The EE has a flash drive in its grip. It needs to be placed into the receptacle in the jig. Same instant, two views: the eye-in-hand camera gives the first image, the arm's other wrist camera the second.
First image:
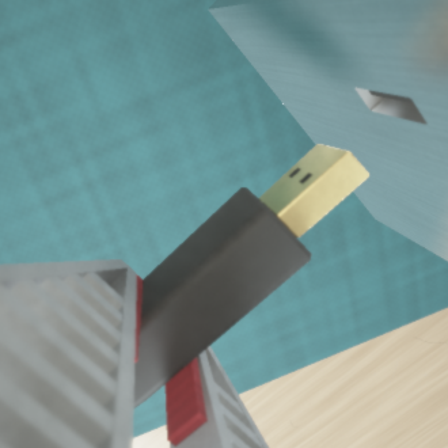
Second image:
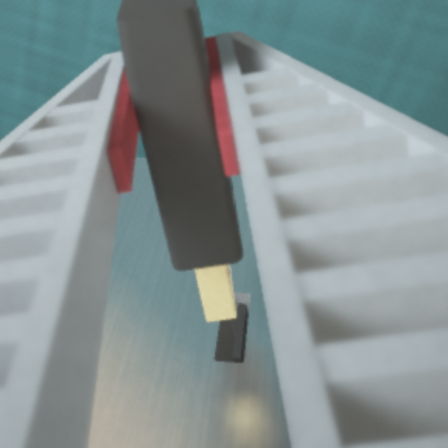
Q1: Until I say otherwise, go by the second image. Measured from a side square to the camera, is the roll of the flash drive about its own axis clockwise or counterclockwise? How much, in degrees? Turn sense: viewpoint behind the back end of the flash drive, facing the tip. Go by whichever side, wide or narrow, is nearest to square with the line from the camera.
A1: 6 degrees clockwise
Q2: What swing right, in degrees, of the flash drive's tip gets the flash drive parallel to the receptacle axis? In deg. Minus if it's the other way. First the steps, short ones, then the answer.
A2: Tip at (218, 287)
30 mm back along its center line: (183, 123)
If it were straight, that would be at (181, 128)
The difference has a component of 3.7 px right
At about 7.15 px/mm, that's 3.7 / 7.15 = 0.5 mm
Its back end leans asin(0.5 / 30) = 1° that way, so its tip points left
So: 1
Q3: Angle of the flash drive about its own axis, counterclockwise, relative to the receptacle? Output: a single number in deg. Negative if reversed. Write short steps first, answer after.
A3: Across its tip, its midline runs from (204, 289) to (232, 285)
Matched to the receptacle, that would run from (204, 287) to (232, 288)
So it's rolled about 13° counterclockwise
So: 13
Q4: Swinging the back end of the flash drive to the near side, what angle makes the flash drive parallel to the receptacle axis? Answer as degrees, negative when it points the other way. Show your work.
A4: Tip at (218, 287)
30 mm back along its center line: (183, 123)
If it were straight, that would be at (181, 128)
The difference has a component of 4.8 px to the far side
At about 4.01 px/mm, that's 4.8 / 4.01 = 1.2 mm
Its back end leans asin(1.2 / 30) = 2° that way, so its tip points to the near side
So: 2
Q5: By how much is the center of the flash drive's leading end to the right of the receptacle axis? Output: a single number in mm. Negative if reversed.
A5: -0.9
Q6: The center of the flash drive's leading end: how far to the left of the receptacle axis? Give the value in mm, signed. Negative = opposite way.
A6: 0.9
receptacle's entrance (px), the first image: (388, 104)
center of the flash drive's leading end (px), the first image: (342, 157)
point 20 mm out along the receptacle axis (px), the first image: (277, 210)
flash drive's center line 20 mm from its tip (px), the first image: (234, 255)
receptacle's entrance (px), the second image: (233, 325)
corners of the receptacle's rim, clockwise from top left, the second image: (223, 292), (250, 293), (243, 363), (213, 360)
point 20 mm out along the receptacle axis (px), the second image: (211, 231)
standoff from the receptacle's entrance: 8.9 mm
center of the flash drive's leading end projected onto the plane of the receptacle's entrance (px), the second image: (228, 327)
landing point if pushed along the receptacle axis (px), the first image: (393, 109)
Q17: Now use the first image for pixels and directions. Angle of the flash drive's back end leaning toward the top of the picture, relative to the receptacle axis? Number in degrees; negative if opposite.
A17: 1
